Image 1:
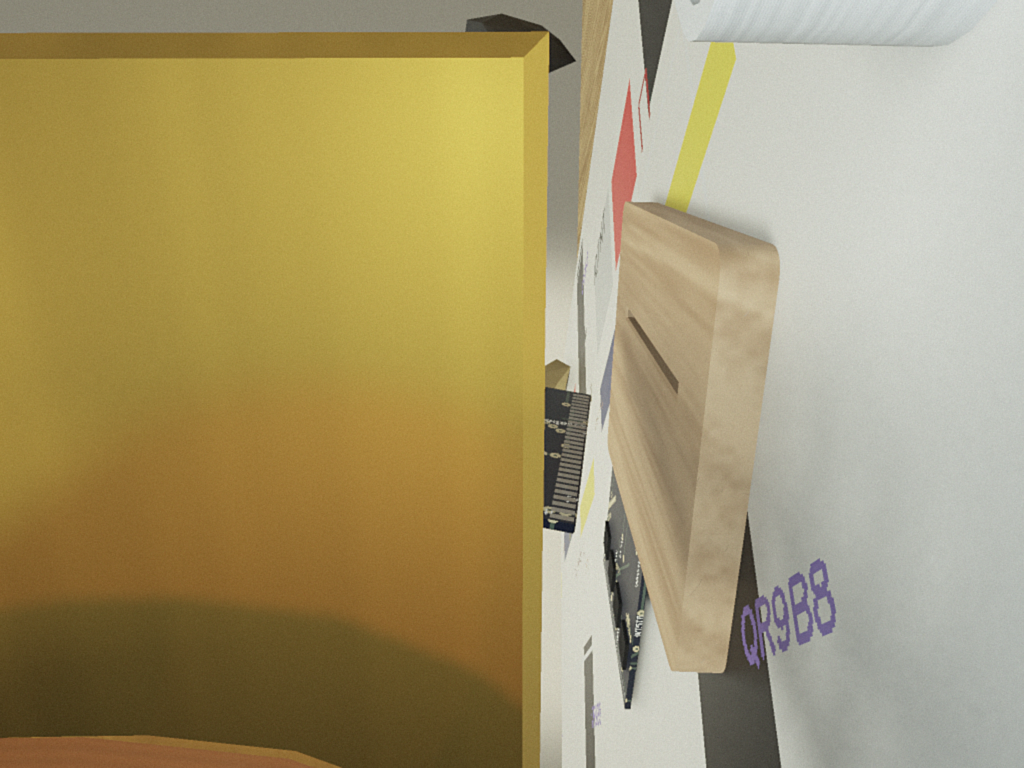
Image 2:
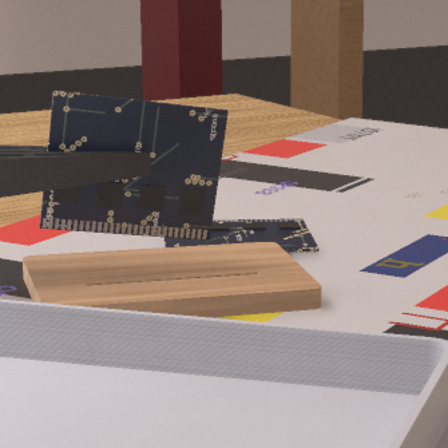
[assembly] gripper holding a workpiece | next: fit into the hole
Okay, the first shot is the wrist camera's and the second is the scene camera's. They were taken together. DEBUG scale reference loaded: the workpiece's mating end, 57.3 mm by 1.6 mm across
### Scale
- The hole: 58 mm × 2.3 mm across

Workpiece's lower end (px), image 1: (584, 450)
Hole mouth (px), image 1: (646, 343)
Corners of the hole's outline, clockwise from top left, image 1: (626, 307), (677, 383), (676, 398), (625, 317)
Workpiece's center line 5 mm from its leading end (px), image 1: (557, 445)
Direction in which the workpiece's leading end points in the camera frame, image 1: [0.98, 0.17, -0.09]
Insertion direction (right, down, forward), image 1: [1.00, 0.03, -0.01]
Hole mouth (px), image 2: (174, 278)
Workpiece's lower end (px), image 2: (126, 234)
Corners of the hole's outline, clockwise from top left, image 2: (86, 283), (256, 271), (258, 273), (87, 285)
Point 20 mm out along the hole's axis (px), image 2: (173, 221)
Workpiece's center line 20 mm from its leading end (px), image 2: (133, 179)
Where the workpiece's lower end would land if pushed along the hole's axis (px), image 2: (127, 267)
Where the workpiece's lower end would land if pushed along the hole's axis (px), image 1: (650, 452)
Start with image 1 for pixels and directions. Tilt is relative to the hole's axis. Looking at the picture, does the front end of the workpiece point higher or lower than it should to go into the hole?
lower
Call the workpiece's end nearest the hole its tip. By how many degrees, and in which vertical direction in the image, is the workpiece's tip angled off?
8° down
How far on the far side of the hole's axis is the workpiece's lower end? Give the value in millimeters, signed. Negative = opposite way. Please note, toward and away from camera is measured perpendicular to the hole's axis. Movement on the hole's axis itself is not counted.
-6.5
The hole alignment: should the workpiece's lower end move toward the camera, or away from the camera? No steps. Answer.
Away
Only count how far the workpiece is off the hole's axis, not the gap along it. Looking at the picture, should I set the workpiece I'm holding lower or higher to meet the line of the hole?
higher
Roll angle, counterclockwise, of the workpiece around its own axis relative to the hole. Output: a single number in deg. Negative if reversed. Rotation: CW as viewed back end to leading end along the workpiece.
-1
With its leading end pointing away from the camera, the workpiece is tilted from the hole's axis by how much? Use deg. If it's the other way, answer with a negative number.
-5
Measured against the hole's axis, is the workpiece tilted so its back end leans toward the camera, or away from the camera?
Away
